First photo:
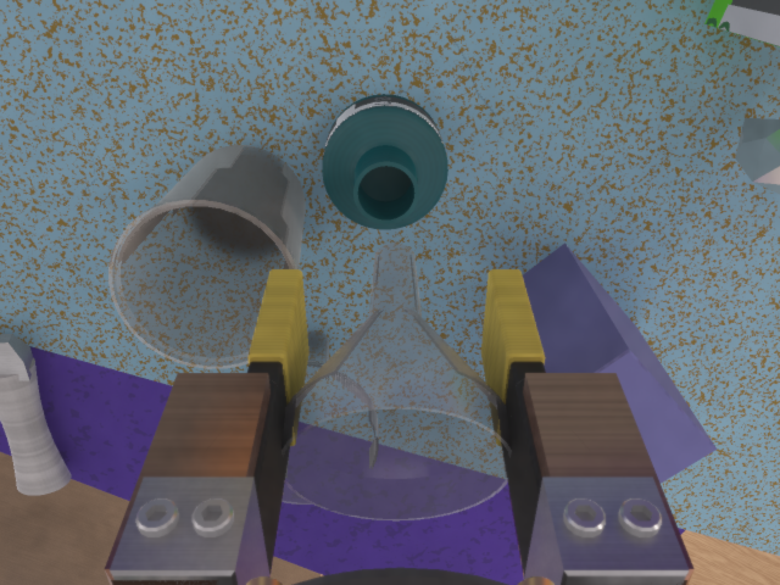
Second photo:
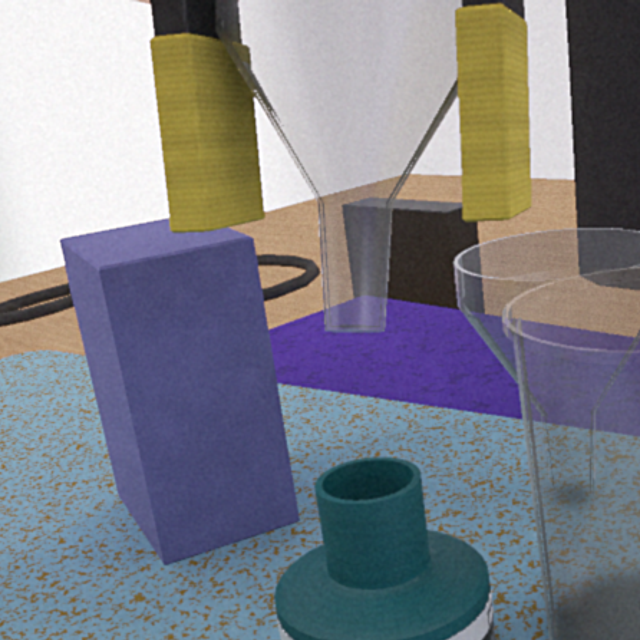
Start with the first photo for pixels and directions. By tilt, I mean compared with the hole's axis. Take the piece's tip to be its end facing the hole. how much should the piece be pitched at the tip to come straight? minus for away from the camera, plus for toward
-21°
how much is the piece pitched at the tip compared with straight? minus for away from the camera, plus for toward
+21°
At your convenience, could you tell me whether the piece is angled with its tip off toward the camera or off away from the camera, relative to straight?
Toward
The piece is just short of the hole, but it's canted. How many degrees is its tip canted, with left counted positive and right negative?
-2°
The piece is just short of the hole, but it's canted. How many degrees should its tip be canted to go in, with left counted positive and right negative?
+2°
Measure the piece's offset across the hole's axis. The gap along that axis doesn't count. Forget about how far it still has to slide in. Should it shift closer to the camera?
Yes
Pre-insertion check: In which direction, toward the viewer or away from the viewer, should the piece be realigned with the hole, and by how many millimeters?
Toward the viewer, 9.0 mm
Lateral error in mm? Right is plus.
1.3 mm
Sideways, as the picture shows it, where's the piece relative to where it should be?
Too far right
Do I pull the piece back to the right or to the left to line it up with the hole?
left
